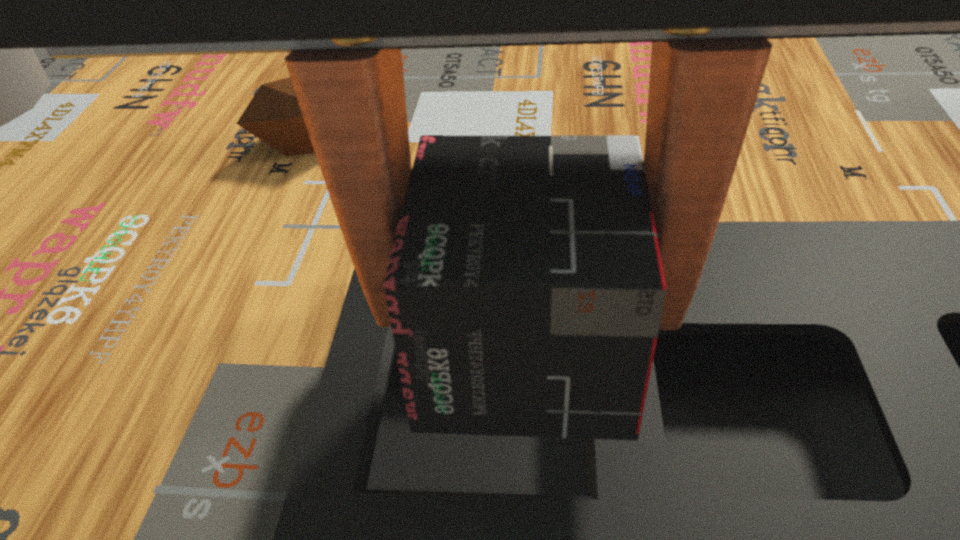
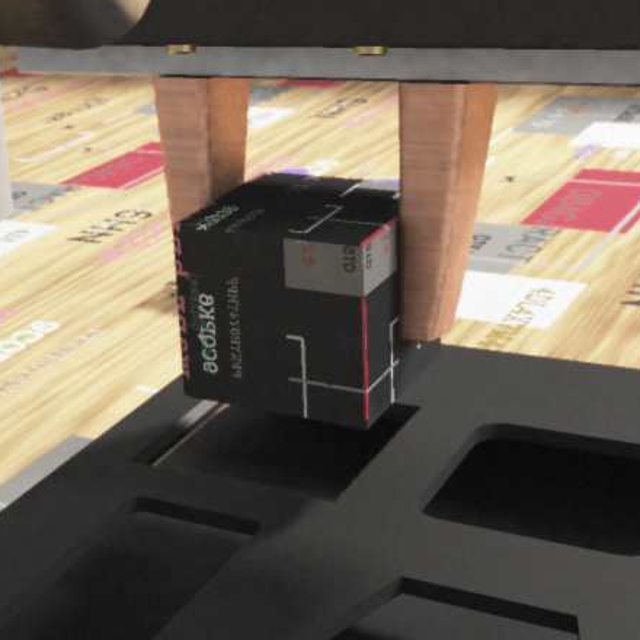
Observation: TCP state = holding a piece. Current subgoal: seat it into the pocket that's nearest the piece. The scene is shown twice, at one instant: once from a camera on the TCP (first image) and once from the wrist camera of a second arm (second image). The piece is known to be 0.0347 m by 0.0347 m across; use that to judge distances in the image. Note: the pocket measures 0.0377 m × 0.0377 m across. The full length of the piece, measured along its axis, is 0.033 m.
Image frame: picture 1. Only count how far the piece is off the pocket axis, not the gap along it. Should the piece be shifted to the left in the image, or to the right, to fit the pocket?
It should be shifted to the left.
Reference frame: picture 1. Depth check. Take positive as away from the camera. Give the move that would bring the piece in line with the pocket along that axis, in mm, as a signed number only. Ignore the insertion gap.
+1
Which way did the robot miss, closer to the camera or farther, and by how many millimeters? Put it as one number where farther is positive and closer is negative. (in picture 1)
-1 mm
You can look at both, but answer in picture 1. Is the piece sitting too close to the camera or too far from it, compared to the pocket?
Too close
